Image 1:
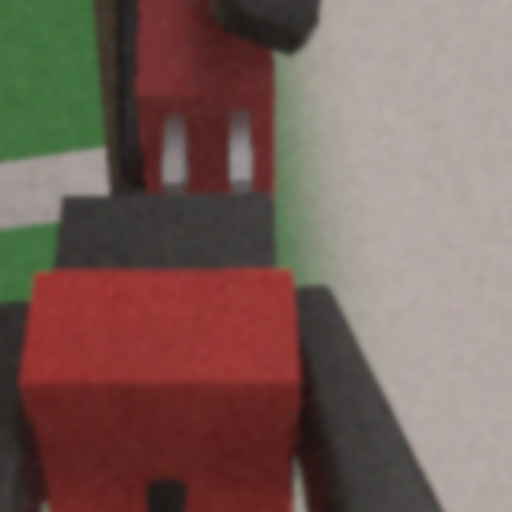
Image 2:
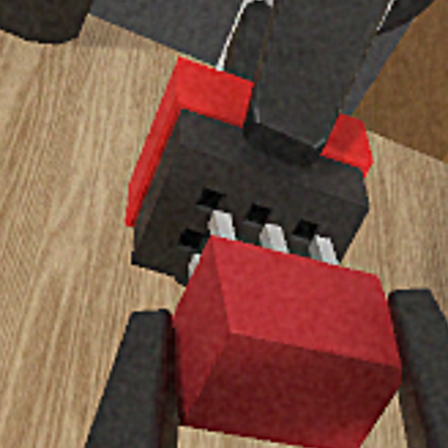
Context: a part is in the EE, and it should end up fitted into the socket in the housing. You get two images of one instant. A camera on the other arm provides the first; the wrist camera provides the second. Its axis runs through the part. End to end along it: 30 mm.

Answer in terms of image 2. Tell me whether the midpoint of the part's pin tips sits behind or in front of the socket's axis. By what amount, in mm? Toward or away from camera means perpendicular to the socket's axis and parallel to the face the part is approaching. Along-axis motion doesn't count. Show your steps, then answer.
Image 2: tip at [259, 252], socket at [248, 236]
Image 1: tip at [209, 226], socket at [173, 287]
Let g be the gap along the axis, d the offset away from image 2's camera, and s the offset to the right in image 2
s ≈ 1.5 mm
In image 2 it looks 2.4 mm out along the axis: 0.56 g + 0.83 d - 0.01 s = 2.4
In image 1 it looks 4.3 mm across the axis (right is positive): -0.93 d + 0.36 s = 4.3
Solving: g = 10.3 mm, d = -4.0 mm
So: in front, 4.0 mm
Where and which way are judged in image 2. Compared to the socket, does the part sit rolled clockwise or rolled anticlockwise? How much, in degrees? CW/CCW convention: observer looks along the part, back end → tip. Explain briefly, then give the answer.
Across its tip, its midline runs from [201, 238] to [315, 266]
Matched to the socket, that would run from [201, 239] to [315, 265]
So it's rolled about 1° clockwise
So: clockwise, 1°
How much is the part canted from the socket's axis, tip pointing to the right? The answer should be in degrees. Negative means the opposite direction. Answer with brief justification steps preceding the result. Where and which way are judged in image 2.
Tip at [259, 252]
20 mm back along its center line: [282, 345]
If it were straight, that would be at [264, 339]
The difference has a component of 17.9 px to the right
At about 7.58 px/mm, that's 17.9 / 7.58 = 2.4 mm
Its back end leans asin(2.4 / 20) = 7° that way, so its tip points to the left
So: -7
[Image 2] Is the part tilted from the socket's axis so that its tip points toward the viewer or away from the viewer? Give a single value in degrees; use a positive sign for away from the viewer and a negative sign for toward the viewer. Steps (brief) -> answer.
Tip at [259, 252]
20 mm back along its center line: [282, 345]
If it were straight, that would be at [264, 339]
The difference has a component of 7.5 px away from the viewer
At about 5.84 px/mm, that's 7.5 / 5.84 = 1.3 mm
Its back end leans asin(1.3 / 20) = 4° that way, so its tip points toward the viewer
So: -4
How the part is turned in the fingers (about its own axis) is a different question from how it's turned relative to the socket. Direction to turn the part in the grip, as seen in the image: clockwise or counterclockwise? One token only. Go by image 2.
counterclockwise
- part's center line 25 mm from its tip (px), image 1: [208, 78]
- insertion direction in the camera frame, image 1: [-0.05, 0.71, -0.71]
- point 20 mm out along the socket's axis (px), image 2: [252, 315]
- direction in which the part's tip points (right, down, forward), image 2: [-0.14, -0.62, 0.78]
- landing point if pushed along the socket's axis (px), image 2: [257, 214]
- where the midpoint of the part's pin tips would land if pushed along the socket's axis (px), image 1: [209, 289]
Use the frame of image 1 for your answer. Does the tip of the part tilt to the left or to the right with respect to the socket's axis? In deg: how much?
right, 1°
